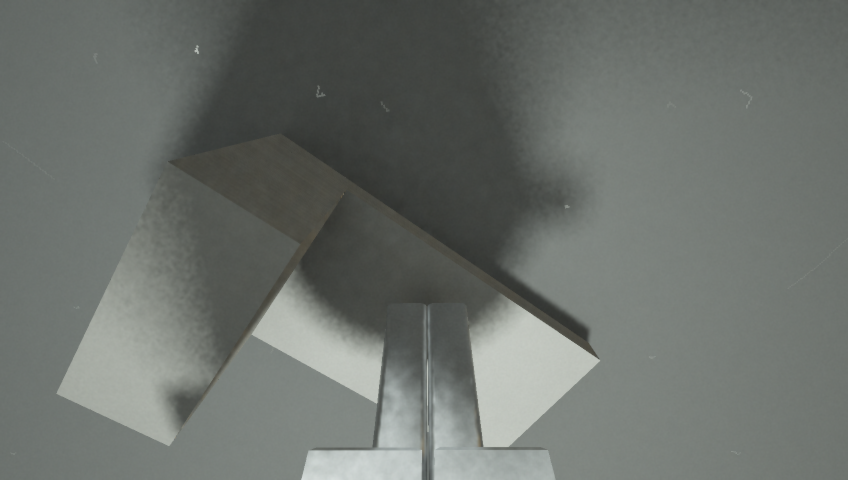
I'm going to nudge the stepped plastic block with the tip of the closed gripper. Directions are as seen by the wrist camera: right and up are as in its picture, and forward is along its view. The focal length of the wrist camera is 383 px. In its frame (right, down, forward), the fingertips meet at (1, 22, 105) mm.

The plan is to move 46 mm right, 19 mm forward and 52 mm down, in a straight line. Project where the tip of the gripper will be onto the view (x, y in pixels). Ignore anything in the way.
(568, 467)

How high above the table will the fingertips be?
16 mm

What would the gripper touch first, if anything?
Nothing

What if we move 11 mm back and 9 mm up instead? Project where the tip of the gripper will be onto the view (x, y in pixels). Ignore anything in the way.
(427, 289)

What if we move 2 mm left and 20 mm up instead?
(420, 245)

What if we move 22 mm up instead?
(427, 238)

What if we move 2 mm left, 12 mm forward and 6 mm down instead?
(419, 329)

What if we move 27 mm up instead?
(427, 218)
